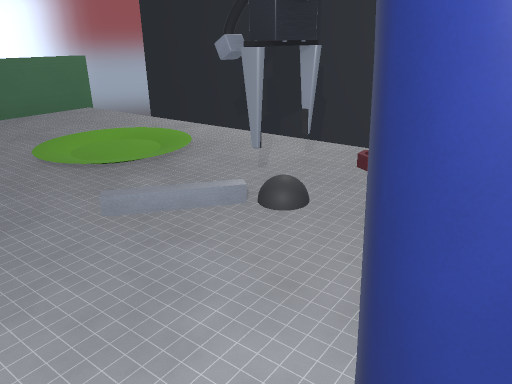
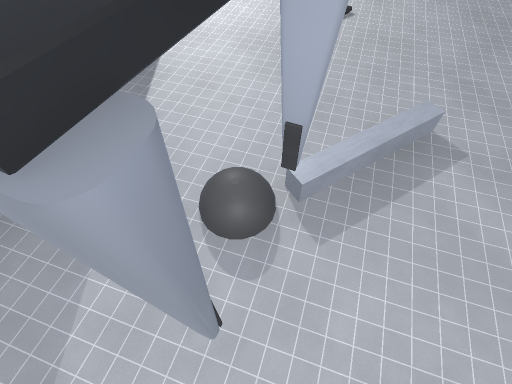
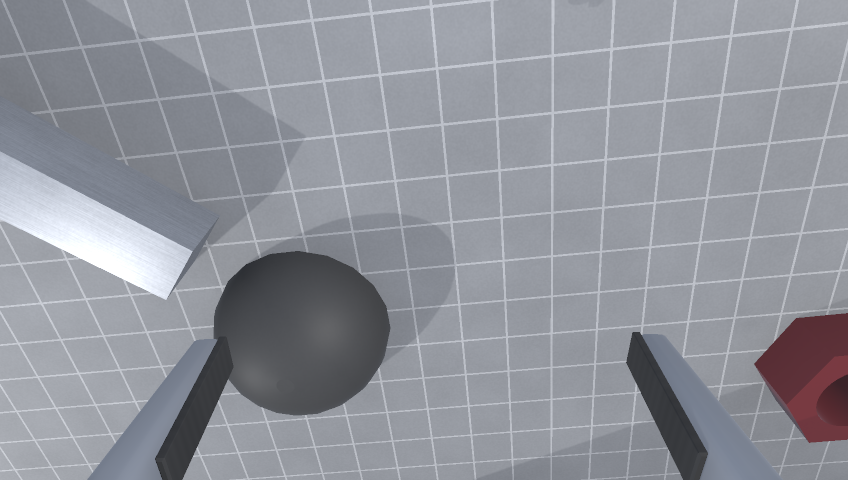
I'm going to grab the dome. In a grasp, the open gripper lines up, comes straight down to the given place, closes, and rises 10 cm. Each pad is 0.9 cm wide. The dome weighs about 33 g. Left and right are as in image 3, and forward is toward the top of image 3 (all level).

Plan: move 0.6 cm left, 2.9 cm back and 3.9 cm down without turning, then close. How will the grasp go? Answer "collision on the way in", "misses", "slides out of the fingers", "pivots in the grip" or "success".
collision on the way in
